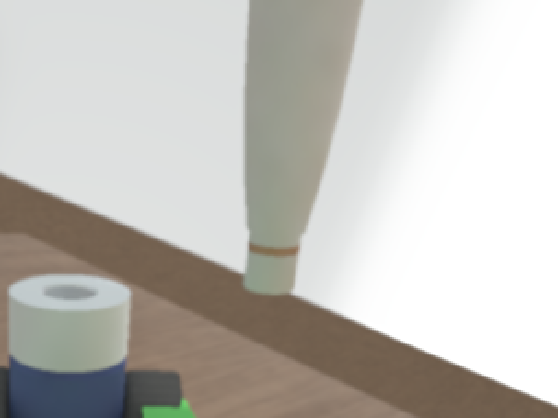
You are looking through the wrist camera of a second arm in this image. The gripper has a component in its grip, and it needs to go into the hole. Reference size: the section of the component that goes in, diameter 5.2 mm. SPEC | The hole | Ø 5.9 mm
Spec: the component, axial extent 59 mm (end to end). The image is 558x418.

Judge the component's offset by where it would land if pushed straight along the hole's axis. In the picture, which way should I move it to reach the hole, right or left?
left
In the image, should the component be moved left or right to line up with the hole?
Left
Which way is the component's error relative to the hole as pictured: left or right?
Right
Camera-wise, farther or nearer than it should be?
Nearer
